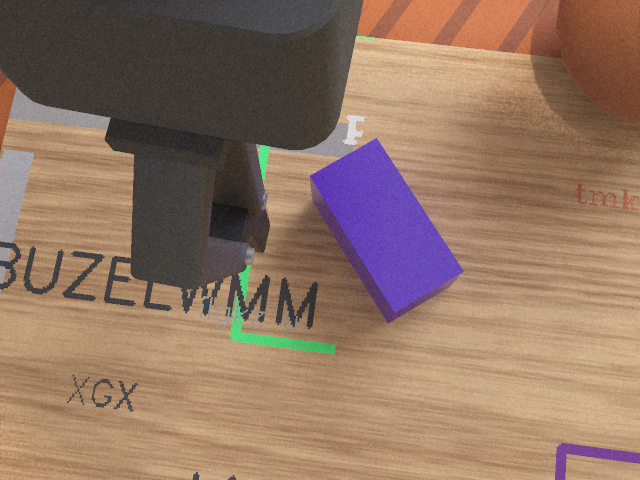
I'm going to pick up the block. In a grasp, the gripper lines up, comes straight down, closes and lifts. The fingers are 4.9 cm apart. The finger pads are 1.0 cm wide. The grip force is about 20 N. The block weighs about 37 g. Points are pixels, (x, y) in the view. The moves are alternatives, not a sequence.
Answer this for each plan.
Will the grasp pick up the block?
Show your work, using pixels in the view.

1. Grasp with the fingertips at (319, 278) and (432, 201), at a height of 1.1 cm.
Way in: clear.
The fingers overlap it by 1.8 cm from their tips.
Width at the pads: 2.6 cm
Once gripped, the pads press on it head-on.
Weight: about 37 g
Center of mass: (382, 233), 0.0 cm horizontally from the middle of where it's gripped
The pads can hold that.
Answer: Yes.

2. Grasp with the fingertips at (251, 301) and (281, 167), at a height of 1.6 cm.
Way in: clear.
Between the pads: nothing. They close 0.7 cm to the side of it.
Answer: No.

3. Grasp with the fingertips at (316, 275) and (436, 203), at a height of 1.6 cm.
Way in: clear.
The fingers overlap it by 1.3 cm from their tips.
Width at the pads: 2.5 cm
Once gripped, the pads press on it head-on.
Weight: about 37 g
Center of mass: (382, 233), 0.1 cm horizontally from the middle of where it's gripped
The pads can hold that.
Answer: Yes.

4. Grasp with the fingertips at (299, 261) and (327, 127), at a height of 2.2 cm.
Way in: clear.
The fingers overlap it by 0.7 cm from their tips.
They meet a corner or a slope.
That's too steep for friction to hold.
Answer: No.

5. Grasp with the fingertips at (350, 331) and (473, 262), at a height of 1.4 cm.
Way in: clear.
The fingers overlap it by 1.5 cm from their tips.
Width at the pads: 2.6 cm
Once gripped, the pads press on it head-on.
Weight: about 37 g
Center of mass: (382, 233), 2.5 cm horizontally from the middle of where it's gripped
The pads can hold that.
Answer: Yes.

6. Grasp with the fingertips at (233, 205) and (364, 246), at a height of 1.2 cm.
Way in: a finger hits the block at (402, 233).
Answer: No.

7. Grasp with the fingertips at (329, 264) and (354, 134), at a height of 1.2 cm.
Way in: clear.
The fingers overlap it by 1.6 cm from their tips.
They meet a corner or a slope.
That's too steep for friction to hold.
Answer: No.

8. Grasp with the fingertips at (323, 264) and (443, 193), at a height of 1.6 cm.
Way in: clear.
The fingers overlap it by 1.2 cm from their tips.
Width at the pads: 2.5 cm
Once gripped, the pads press on it head-on.
Weight: about 37 g
Center of mass: (382, 233), 0.1 cm horizontally from the middle of where it's gripped
The pads can hold that.
Answer: Yes.
